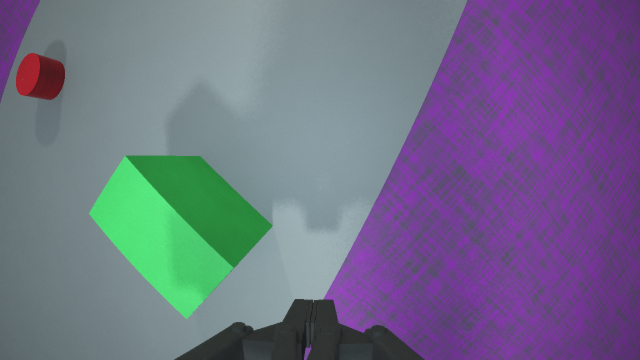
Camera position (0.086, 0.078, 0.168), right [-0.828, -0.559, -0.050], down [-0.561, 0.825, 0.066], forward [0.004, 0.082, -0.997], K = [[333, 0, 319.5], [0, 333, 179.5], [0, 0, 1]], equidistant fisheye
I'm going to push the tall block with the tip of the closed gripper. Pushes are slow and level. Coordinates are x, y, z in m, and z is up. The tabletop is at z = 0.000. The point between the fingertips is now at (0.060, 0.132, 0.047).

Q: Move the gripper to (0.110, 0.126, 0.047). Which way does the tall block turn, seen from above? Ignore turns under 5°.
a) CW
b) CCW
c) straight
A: b

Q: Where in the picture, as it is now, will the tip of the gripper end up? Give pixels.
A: (217, 227)
